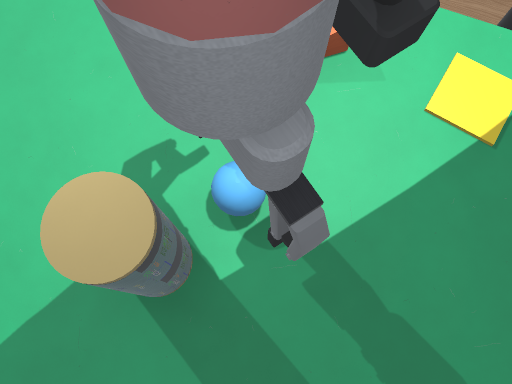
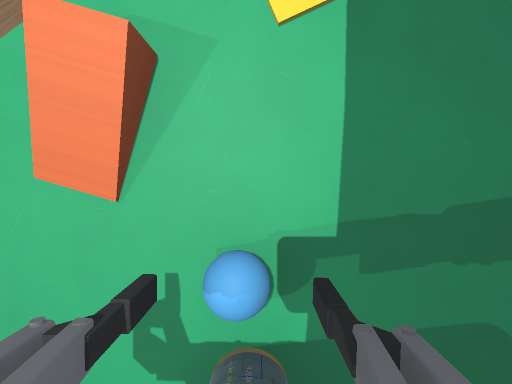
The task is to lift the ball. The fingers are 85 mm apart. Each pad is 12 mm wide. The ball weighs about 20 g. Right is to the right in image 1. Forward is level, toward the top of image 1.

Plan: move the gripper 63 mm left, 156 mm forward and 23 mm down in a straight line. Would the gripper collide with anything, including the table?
Yes
